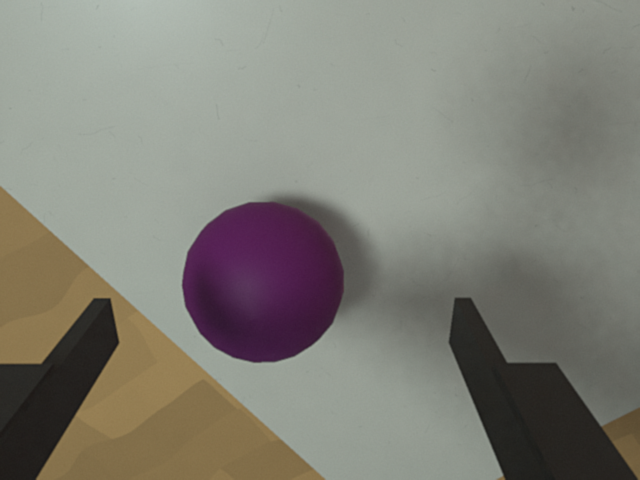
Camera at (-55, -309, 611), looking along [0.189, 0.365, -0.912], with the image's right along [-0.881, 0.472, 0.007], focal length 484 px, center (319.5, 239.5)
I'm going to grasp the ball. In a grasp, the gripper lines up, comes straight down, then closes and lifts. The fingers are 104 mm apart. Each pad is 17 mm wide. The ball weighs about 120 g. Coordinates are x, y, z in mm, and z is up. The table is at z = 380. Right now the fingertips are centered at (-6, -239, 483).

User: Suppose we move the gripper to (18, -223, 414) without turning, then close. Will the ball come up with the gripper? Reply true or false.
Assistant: true

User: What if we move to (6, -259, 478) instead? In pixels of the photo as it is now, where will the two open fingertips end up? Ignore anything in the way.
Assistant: (52, 277) and (387, 277)

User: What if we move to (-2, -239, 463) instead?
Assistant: (127, 292) and (424, 292)

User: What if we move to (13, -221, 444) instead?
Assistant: (143, 316) and (399, 316)

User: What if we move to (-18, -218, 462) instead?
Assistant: (200, 315) and (487, 315)

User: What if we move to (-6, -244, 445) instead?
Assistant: (146, 253) and (420, 253)

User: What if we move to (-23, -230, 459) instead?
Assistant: (194, 280) and (486, 280)

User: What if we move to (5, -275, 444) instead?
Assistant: (70, 196) and (357, 197)
